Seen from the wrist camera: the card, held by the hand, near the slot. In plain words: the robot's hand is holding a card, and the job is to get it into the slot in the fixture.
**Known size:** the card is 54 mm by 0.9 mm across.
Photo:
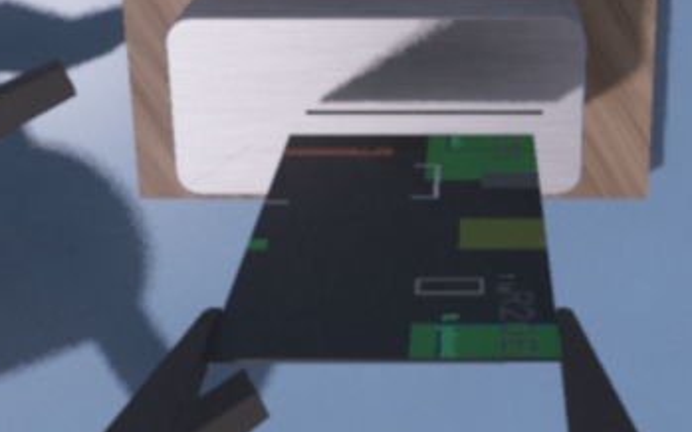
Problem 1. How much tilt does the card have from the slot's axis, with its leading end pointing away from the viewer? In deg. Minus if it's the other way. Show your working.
If it were straight, the card would be seen about 24° from end-on
It's seen about 23° from end-on
Its rear end leans 24 - 23 = 1° toward the viewer, so its leading end points away from the viewer
So: +1
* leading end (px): (411, 135)
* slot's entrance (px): (424, 112)
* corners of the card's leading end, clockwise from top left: (295, 133), (527, 133), (527, 137), (295, 137)
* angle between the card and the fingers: 0°
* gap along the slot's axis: 11.4 mm
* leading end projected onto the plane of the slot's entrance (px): (414, 115)
